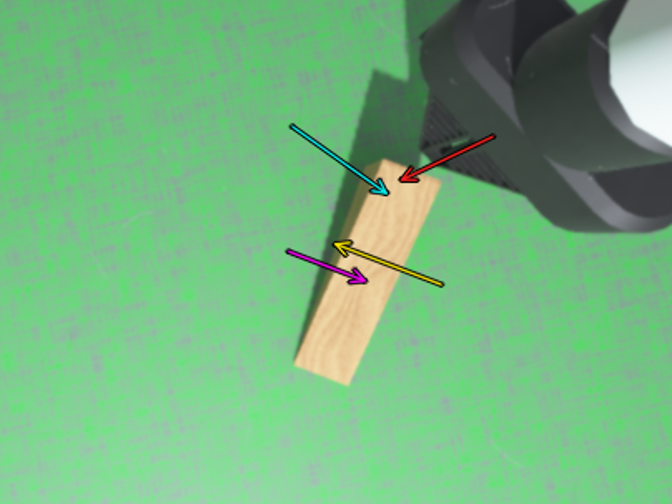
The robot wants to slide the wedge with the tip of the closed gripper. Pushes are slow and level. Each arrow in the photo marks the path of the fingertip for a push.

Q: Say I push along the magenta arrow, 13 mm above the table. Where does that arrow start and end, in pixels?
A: From (288, 251) to (364, 280)

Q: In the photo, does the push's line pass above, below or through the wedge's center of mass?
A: Below it

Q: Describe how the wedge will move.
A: It slides, and turns counterclockwise by about 30° (seen from above).
